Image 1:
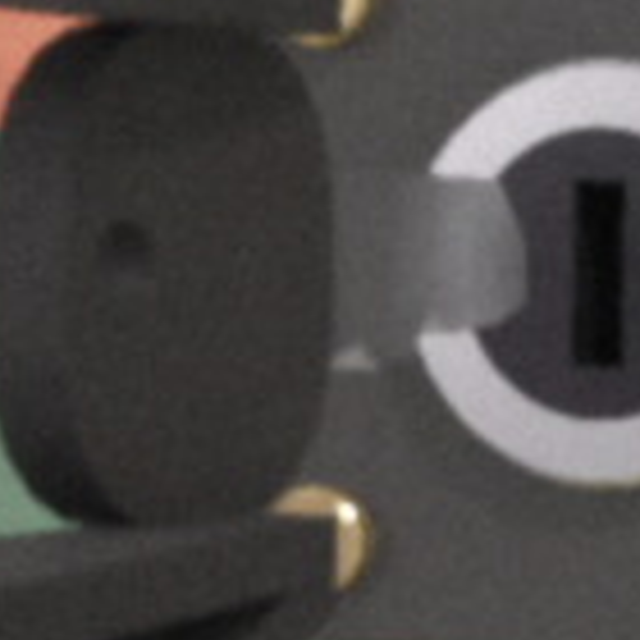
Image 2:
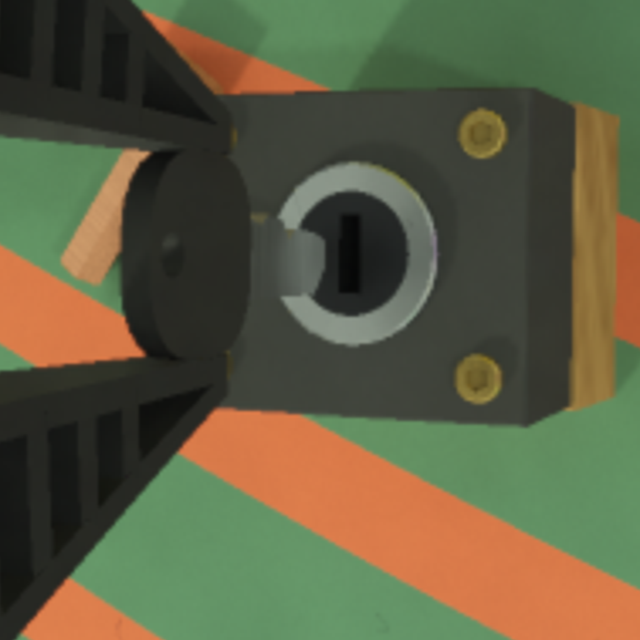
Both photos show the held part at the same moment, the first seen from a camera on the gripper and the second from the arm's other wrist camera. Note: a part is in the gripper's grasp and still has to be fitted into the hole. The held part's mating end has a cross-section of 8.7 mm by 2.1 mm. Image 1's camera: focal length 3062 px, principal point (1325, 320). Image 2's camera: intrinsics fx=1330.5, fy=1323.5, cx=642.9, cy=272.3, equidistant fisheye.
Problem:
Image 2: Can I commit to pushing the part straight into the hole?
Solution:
Yes. It's lined up and straight, so guide it straight in.
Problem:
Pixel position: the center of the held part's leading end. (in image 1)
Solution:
(504, 273)
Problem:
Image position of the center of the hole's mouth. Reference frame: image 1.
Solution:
(599, 273)
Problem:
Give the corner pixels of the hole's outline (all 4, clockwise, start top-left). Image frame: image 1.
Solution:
(574, 179), (626, 179), (623, 368), (572, 367)
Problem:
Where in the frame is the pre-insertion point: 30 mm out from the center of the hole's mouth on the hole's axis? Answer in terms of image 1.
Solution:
(290, 277)
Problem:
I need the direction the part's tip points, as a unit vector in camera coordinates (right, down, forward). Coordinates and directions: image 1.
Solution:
[0.18, -0.02, 0.98]
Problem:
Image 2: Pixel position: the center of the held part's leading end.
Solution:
(317, 253)
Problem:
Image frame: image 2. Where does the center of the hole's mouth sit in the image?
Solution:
(350, 253)
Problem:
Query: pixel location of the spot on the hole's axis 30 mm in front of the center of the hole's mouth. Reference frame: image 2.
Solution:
(228, 253)
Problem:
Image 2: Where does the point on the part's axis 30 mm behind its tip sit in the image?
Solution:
(179, 254)
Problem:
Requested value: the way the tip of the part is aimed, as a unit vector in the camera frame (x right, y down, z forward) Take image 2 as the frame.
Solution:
[0.18, -0.02, 0.98]
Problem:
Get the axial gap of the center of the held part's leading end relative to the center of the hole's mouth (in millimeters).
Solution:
10.0 mm
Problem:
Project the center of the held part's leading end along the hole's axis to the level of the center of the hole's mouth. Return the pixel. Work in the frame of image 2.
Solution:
(352, 253)
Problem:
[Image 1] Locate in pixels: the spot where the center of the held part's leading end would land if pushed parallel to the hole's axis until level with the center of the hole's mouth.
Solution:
(593, 272)
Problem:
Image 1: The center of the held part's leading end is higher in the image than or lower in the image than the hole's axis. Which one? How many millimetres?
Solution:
higher, 0.1 mm
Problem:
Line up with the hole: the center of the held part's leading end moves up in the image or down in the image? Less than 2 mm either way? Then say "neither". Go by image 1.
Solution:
neither
